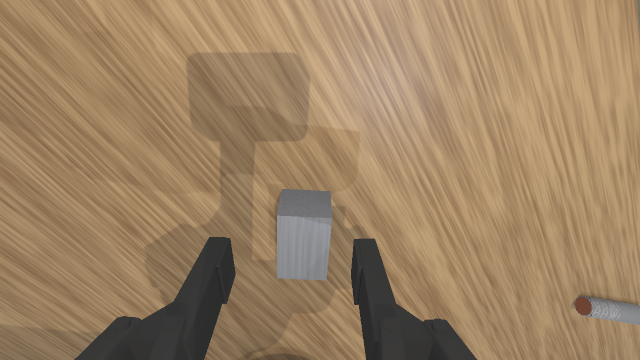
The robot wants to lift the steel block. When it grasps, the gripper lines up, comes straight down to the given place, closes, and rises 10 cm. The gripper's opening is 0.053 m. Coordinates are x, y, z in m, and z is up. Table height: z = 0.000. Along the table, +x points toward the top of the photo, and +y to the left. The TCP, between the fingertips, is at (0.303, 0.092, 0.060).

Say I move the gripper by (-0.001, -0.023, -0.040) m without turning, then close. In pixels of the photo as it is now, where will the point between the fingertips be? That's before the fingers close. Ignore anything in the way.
(340, 208)

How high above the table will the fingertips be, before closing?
0.020 m

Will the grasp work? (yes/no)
no

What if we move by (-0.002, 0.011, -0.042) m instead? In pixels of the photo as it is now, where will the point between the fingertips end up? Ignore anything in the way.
(279, 208)

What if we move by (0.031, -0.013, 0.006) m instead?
(322, 206)

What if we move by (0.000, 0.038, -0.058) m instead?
(236, 190)

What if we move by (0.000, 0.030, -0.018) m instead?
(235, 232)

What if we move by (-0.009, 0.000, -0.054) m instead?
(299, 205)

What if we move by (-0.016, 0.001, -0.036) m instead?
(296, 234)

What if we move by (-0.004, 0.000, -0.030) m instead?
(297, 223)

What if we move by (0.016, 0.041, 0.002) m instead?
(192, 231)
